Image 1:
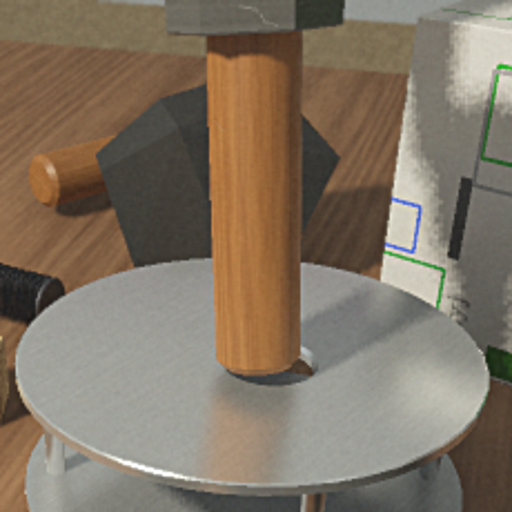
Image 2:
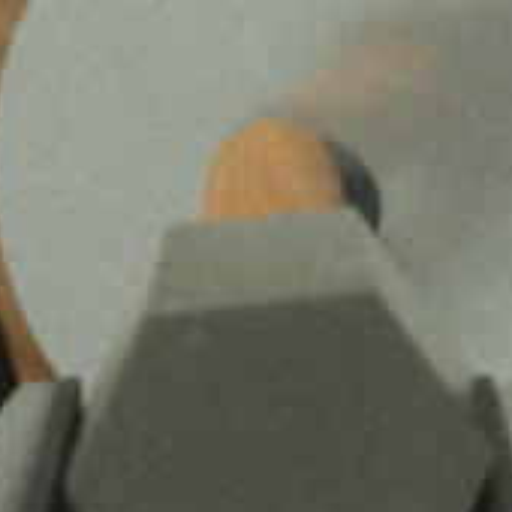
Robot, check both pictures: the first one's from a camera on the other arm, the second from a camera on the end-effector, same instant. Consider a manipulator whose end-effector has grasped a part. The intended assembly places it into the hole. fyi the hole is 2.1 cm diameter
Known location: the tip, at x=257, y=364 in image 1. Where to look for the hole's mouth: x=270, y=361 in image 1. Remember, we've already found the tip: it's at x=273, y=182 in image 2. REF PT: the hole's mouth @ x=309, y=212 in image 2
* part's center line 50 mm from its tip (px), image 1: x=255, y=133
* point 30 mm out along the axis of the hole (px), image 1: x=279, y=239
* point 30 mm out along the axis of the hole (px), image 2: x=270, y=279
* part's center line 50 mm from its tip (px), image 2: x=275, y=299
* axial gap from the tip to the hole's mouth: 2.6 mm
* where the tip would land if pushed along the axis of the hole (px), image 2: x=276, y=178
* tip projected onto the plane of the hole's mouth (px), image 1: x=257, y=374

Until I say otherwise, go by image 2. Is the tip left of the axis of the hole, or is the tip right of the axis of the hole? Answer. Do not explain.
left

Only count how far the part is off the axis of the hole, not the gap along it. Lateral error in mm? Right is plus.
-4.9 mm

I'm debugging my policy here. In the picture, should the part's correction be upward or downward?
Downward

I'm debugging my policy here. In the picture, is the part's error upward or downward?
Upward

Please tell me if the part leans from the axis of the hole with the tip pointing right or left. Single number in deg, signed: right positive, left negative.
-11

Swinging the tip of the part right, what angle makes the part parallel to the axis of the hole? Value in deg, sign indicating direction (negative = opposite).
11

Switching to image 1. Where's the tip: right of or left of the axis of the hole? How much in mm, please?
left, 2.8 mm
